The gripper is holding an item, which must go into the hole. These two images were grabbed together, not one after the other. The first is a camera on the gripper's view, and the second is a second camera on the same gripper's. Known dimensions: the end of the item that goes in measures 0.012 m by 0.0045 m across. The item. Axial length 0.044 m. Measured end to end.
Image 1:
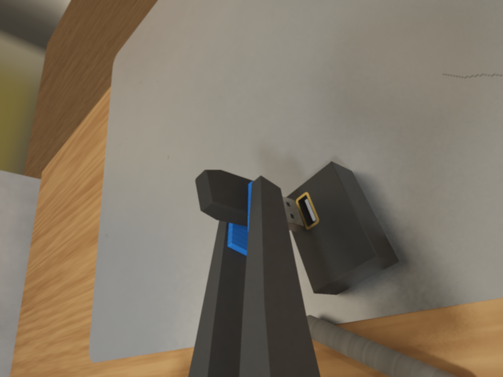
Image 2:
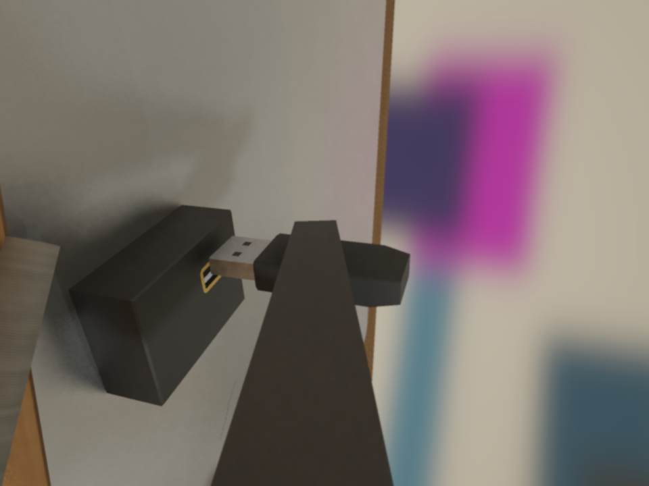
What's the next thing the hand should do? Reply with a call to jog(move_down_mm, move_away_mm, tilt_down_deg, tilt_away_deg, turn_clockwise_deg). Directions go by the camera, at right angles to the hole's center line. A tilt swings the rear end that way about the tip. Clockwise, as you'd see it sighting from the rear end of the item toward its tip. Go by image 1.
jog(-3.2, -2.8, 0, 0, -2)
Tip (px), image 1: (295, 215)
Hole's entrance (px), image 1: (307, 210)
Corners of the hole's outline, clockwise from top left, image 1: (297, 200), (306, 194), (317, 220), (307, 227)
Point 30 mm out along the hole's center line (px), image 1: (250, 193)
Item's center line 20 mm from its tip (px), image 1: (259, 205)
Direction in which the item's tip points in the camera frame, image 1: [0.72, 0.23, 0.65]
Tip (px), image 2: (221, 254)
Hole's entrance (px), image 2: (216, 267)
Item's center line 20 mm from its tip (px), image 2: (299, 264)
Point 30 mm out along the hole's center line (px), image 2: (333, 284)
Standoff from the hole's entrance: 2.3 mm
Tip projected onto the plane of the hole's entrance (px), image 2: (213, 253)
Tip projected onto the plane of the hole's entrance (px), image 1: (299, 216)
